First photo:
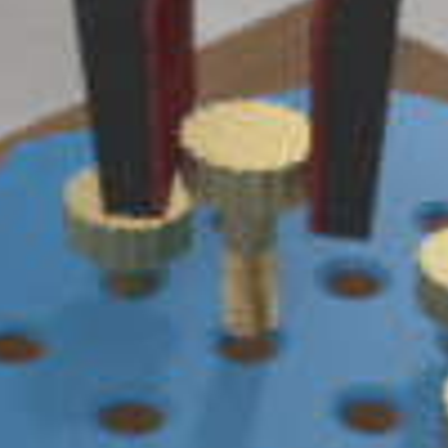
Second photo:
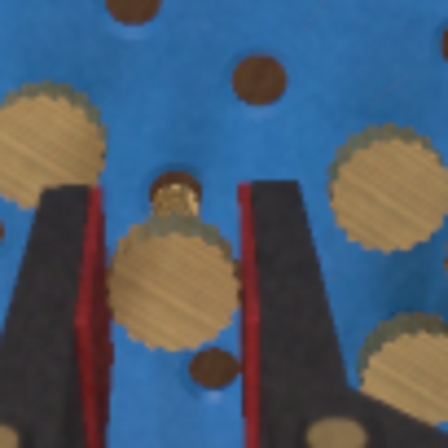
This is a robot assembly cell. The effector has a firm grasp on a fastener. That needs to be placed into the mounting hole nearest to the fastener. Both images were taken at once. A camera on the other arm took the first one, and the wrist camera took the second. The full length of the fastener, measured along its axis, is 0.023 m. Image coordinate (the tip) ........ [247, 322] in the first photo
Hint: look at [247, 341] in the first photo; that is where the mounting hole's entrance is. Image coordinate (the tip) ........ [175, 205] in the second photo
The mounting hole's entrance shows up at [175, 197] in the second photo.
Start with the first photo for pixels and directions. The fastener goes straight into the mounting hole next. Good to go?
Yes. It's lined up and straight, so push it straight in.
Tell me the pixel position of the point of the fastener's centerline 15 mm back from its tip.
[248, 204]
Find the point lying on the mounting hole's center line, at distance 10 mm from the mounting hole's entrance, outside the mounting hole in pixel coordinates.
[248, 264]
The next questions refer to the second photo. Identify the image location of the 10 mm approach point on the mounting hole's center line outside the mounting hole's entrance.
[175, 232]
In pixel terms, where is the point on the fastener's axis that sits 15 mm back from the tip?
[174, 260]
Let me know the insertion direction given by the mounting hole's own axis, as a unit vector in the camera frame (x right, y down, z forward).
[0.01, -0.42, 0.91]
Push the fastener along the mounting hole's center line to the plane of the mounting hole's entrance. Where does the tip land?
[175, 197]
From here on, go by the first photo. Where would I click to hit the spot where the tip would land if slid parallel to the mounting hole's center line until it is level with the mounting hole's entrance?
[247, 341]
